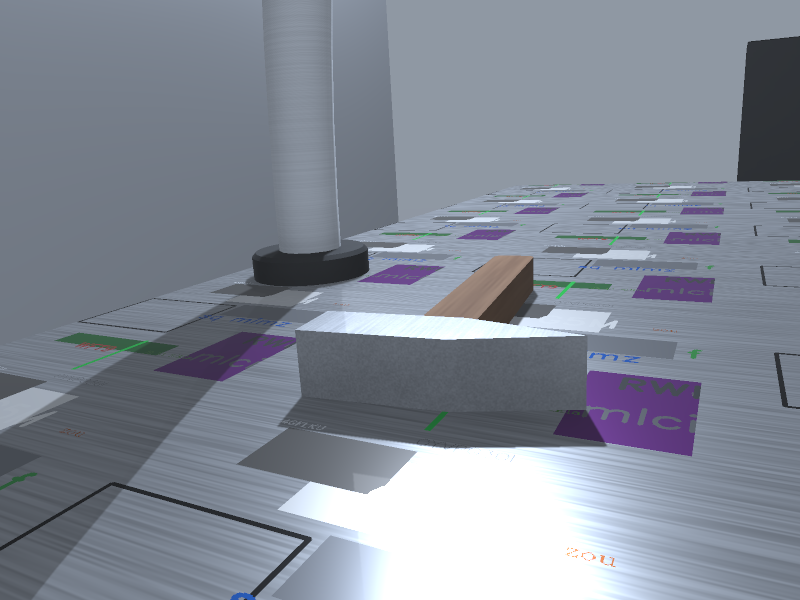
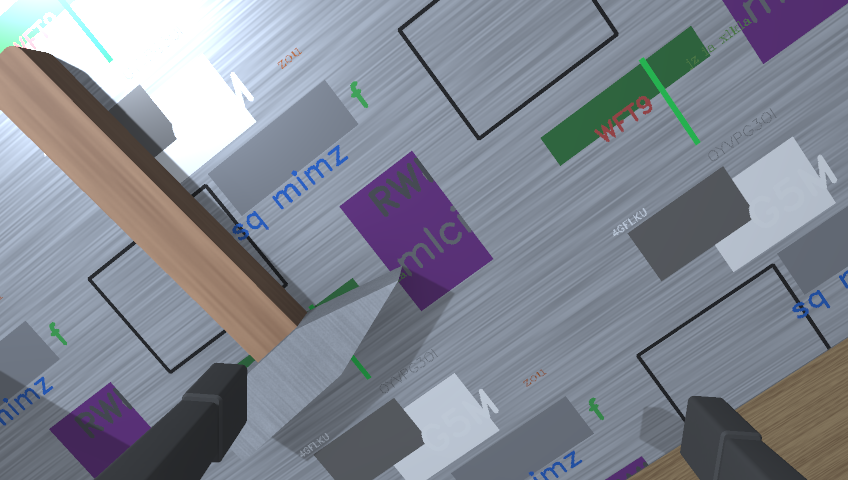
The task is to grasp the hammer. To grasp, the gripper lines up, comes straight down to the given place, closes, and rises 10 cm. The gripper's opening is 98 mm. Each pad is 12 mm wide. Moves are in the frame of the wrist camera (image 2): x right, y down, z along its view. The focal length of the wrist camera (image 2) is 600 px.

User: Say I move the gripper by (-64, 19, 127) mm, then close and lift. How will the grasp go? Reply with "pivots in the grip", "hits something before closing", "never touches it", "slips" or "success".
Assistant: never touches it
